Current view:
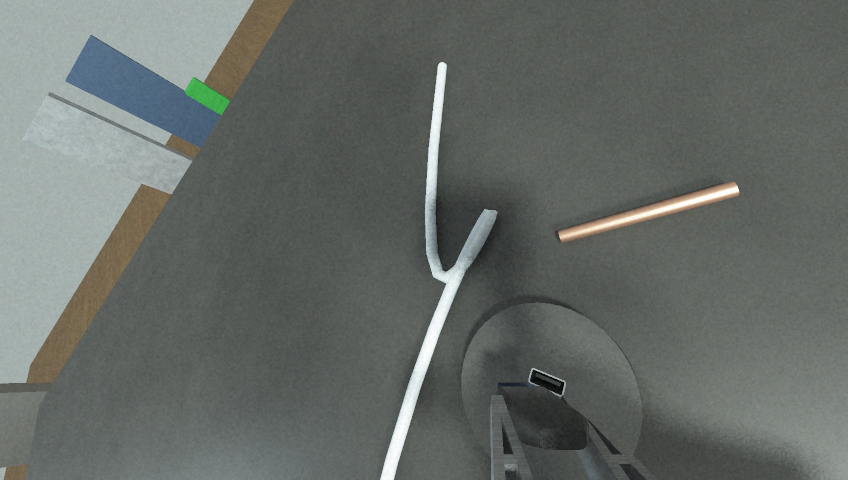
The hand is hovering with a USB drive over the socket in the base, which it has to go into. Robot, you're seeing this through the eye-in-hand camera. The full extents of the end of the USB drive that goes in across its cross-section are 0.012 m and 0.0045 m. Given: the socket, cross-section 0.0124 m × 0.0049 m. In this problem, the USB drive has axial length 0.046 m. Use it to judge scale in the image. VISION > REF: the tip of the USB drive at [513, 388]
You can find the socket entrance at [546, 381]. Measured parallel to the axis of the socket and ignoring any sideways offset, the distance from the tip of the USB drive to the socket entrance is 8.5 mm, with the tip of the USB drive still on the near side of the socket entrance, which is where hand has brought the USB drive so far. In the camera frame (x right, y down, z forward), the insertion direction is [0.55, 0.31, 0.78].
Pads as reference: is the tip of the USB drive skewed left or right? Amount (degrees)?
0°

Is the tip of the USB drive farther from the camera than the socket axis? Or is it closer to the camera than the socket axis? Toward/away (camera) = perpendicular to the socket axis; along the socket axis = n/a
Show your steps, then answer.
Tip at [513, 388], socket at [546, 381]
Gap along the axis ≈ 8.5 mm
Pushed straight in, it lands at [520, 387]
Its miss has a component of 26.9 px farther from the camera
Scale that way ≈ 2.49 px/mm
Offset = 26.9 / 2.49 = 10.8 mm
Answer: Farther

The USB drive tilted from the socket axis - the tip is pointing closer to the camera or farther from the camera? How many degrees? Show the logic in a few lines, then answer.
Tip at [513, 388]
30 mm back along its center line: [540, 415]
If it were straight, that would be at [481, 392]
The difference has a component of 47.1 px closer to the camera
At about 3.15 px/mm, that's 47.1 / 3.15 = 15.0 mm
Its tail end leans asin(15.0 / 30) = 30° that way, so its tip points farther from the camera
Answer: Farther, 30°

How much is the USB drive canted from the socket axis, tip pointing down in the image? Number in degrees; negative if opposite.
-15

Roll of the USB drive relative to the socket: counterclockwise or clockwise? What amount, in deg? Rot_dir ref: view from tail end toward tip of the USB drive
Counterclockwise, 19°

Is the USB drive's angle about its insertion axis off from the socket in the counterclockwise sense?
Yes.
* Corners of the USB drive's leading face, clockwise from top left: [497, 382], [528, 382], [529, 394], [498, 394]
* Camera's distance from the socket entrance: 14.5 cm
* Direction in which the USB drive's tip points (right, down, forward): [0.02, 0.18, 0.98]
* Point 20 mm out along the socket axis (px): [531, 383]
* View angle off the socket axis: 14°
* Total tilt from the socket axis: 34°
